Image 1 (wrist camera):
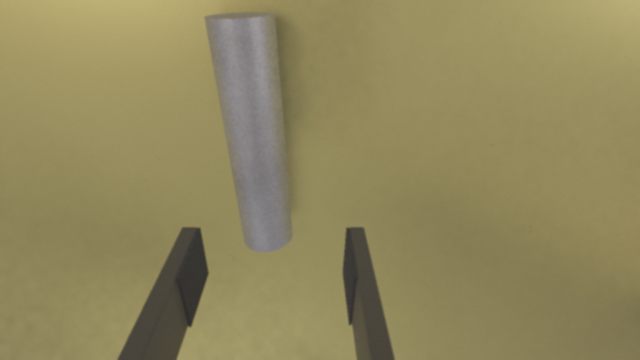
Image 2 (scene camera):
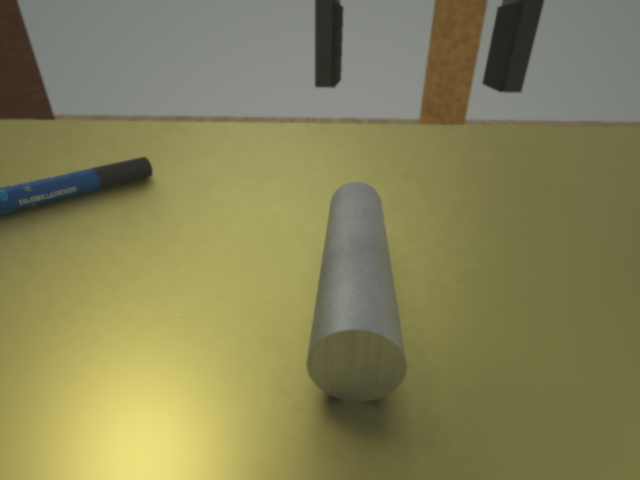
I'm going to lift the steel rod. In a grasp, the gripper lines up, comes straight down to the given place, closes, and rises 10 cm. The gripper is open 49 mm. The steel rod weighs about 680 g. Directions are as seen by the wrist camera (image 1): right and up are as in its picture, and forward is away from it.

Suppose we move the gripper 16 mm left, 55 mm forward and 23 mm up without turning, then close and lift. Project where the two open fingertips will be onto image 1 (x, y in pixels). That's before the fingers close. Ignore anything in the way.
(210, 184) and (306, 185)

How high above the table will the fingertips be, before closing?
29 mm

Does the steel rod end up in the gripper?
No
